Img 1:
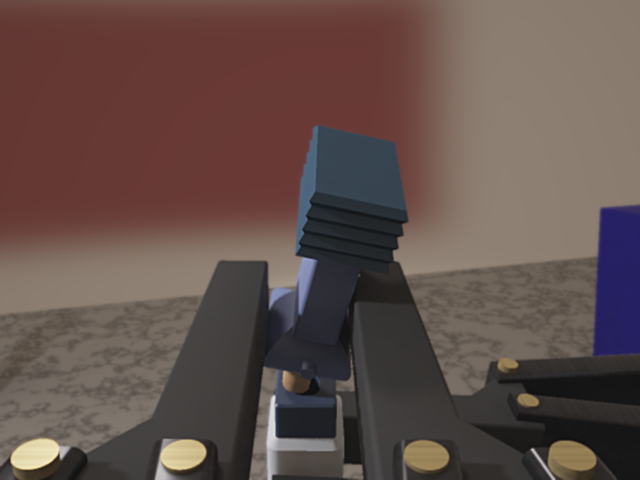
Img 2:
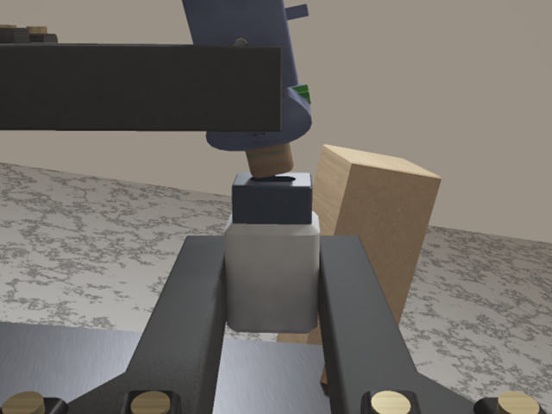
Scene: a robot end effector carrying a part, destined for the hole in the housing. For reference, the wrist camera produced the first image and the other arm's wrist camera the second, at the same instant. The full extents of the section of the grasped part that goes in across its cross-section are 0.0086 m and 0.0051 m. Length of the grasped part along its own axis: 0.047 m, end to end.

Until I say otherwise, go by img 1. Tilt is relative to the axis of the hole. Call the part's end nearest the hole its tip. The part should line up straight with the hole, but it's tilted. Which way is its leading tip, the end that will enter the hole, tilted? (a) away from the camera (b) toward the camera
a

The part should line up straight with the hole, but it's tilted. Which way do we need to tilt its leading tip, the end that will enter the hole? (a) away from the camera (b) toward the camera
b

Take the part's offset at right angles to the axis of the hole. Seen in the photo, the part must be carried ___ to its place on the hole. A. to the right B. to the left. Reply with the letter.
A

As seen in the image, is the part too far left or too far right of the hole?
Too far left

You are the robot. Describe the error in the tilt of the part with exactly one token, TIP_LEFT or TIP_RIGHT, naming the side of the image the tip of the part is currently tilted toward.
TIP_LEFT

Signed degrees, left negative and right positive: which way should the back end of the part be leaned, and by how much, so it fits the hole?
-12.2°

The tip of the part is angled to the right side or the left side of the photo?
It is angled to the left side.
